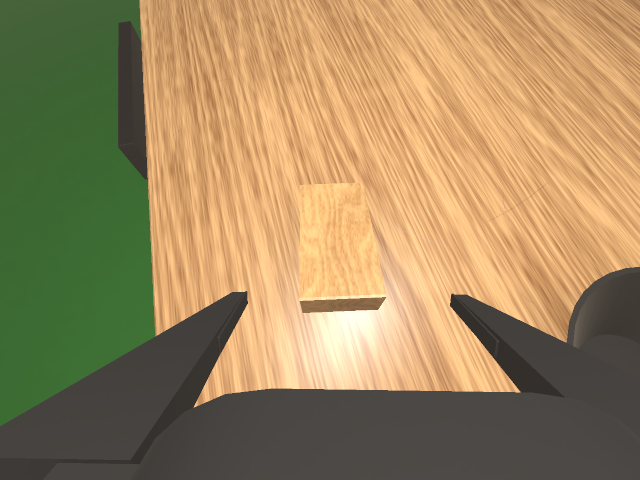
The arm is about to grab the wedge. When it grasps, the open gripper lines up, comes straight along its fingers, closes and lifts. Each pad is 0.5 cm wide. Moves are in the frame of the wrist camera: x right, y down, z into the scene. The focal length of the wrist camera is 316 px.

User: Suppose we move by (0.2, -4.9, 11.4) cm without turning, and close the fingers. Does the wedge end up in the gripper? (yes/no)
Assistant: no

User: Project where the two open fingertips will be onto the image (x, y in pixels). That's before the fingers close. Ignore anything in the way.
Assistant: (284, 205) and (390, 206)

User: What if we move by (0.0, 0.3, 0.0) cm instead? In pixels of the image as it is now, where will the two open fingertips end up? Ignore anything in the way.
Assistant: (247, 303) and (450, 306)

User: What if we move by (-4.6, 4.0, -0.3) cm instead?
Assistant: (129, 401) and (335, 405)

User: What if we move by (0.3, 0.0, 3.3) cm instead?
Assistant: (269, 285) and (430, 287)

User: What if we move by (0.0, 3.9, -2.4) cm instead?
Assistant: (230, 429) and (480, 434)

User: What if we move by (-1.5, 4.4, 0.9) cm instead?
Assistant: (217, 395) and (405, 398)

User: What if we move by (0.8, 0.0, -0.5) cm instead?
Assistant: (264, 299) and (475, 301)

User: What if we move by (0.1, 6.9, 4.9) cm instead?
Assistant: (270, 404) and (415, 406)

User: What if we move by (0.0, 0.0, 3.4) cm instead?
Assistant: (263, 285) and (422, 286)
